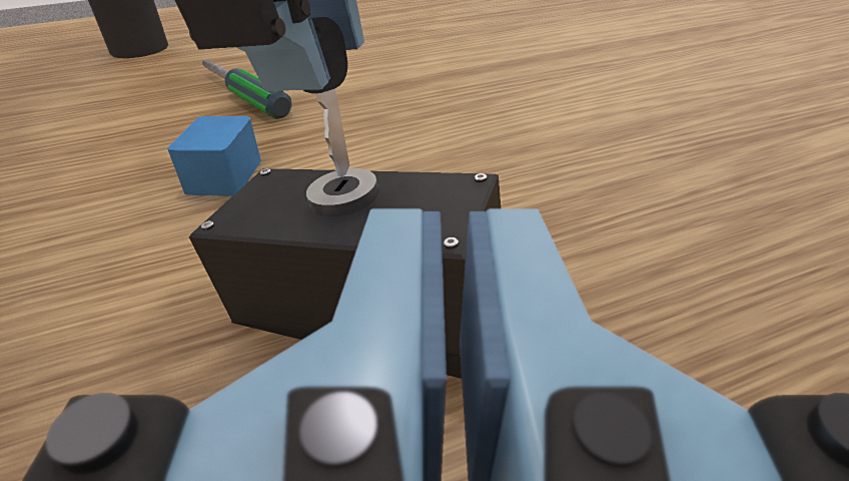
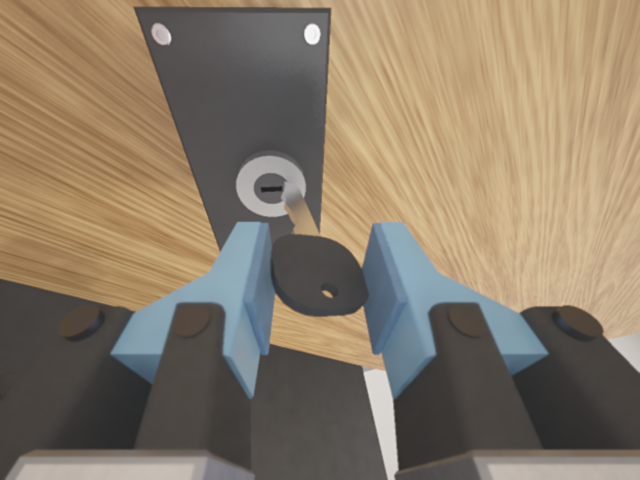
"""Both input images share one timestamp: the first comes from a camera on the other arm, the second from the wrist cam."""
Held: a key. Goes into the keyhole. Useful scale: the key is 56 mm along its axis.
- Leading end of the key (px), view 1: (342, 175)
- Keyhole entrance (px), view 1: (341, 185)
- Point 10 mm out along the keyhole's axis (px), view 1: (334, 162)
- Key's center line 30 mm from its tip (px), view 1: (326, 97)
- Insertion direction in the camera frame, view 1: [0.15, 0.80, 0.58]
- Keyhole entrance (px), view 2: (271, 189)
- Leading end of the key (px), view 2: (286, 184)
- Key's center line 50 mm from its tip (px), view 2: (325, 288)
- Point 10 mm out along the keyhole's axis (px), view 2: (271, 203)
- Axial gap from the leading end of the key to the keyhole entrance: 0.9 mm
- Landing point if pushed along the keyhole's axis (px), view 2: (286, 183)
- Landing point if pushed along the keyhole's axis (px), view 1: (342, 177)

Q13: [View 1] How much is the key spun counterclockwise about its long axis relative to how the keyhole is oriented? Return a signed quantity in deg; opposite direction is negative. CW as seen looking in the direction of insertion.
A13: -18

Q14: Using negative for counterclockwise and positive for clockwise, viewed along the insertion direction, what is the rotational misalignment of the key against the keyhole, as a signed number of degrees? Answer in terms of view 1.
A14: +18°

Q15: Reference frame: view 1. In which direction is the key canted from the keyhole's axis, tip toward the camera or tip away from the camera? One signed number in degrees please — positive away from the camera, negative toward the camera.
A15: -7

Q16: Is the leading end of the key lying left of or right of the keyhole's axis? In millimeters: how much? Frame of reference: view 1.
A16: Right, 1.3 mm

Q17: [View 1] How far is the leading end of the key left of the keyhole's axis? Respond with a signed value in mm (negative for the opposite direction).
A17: -1.3

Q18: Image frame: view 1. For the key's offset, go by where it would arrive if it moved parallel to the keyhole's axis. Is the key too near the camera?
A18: No

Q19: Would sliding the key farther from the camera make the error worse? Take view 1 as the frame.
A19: Yes

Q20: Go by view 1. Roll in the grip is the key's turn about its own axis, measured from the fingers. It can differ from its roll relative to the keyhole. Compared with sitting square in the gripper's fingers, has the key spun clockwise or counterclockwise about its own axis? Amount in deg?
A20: Clockwise, 18 degrees
